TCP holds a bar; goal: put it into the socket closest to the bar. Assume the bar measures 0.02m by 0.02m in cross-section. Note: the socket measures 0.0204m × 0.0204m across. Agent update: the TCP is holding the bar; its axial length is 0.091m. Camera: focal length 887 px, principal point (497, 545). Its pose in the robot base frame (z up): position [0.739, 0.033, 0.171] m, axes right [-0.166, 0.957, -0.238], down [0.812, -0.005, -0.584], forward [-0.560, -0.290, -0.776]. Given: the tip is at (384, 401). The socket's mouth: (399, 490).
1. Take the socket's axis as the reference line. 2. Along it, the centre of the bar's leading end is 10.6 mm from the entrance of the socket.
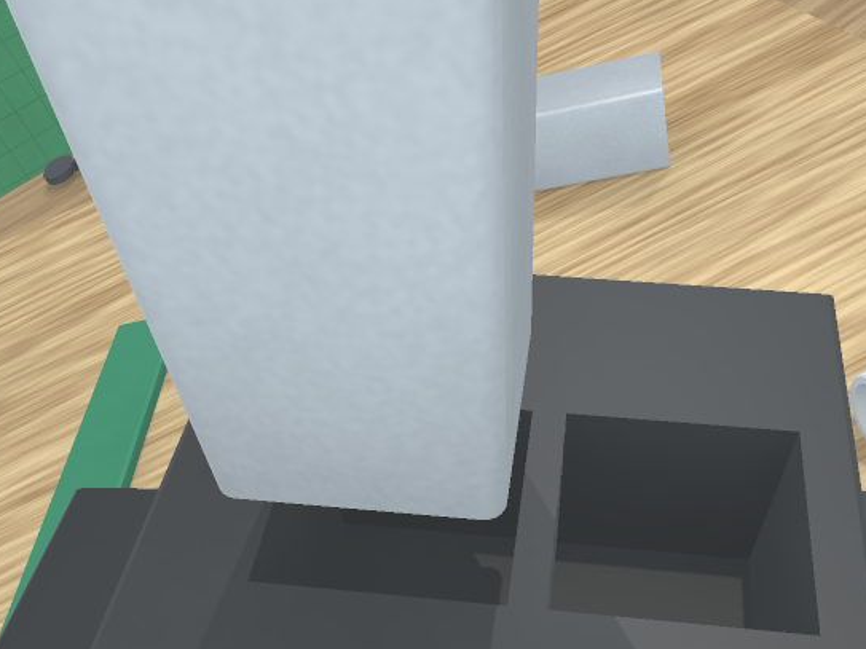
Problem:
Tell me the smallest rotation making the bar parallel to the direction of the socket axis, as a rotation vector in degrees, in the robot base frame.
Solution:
[0, 0, 0]

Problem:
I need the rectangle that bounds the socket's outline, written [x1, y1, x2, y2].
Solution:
[247, 393, 532, 605]

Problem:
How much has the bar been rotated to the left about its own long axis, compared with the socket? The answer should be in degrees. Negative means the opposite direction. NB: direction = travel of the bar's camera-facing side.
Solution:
0

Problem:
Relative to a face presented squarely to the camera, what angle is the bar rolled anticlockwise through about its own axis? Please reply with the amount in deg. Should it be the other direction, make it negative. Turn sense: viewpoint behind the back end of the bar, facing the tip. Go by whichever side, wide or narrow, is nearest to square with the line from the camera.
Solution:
-18

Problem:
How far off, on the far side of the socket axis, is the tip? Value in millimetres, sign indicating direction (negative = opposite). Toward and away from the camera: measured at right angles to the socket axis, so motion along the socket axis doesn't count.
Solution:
0

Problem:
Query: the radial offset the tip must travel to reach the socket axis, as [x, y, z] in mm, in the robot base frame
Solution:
[0.0, 0.0, 0.0]

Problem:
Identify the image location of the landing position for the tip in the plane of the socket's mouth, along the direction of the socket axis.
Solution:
(399, 490)

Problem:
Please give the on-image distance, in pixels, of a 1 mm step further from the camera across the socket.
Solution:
9.3

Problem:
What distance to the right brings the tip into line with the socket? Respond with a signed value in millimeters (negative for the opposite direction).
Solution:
0

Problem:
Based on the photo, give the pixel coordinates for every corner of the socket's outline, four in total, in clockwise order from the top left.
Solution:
(309, 393), (532, 410), (507, 605), (247, 581)

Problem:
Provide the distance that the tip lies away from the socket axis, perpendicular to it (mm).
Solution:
0
